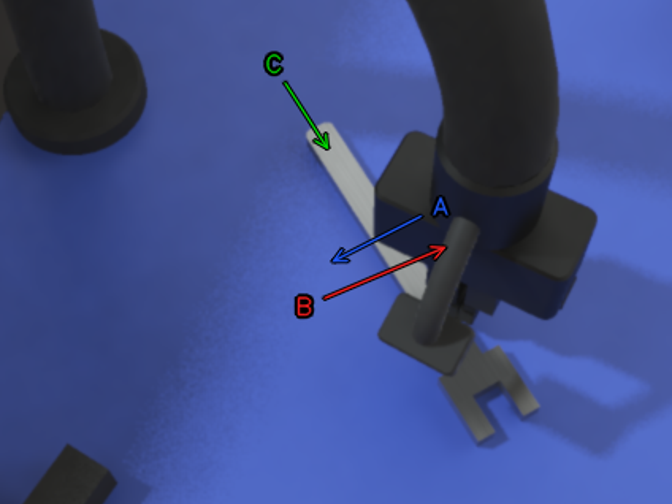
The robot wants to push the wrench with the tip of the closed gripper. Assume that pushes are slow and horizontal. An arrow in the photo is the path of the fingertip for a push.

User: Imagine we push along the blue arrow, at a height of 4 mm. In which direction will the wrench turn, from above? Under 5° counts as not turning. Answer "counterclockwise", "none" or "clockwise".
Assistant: counterclockwise

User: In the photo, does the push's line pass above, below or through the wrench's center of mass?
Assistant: Above it

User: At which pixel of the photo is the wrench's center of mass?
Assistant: [415, 283]

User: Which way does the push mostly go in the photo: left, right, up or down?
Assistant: left

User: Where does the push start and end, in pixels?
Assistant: From [421, 216] to [333, 260]
